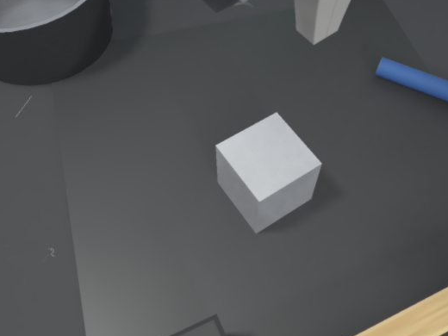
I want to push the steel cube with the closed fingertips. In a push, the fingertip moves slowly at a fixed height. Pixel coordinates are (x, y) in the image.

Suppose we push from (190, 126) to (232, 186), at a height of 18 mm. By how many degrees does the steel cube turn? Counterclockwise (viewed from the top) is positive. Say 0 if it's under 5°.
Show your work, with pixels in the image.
In the image, it goes mostly down.
The center of mass is at (266, 173). Projected to the push's height, it's at (265, 179).
The push's line passes left of the center of mass.
Pushing down, left of the center of mass, turns it counterclockwise.
Answer: 25
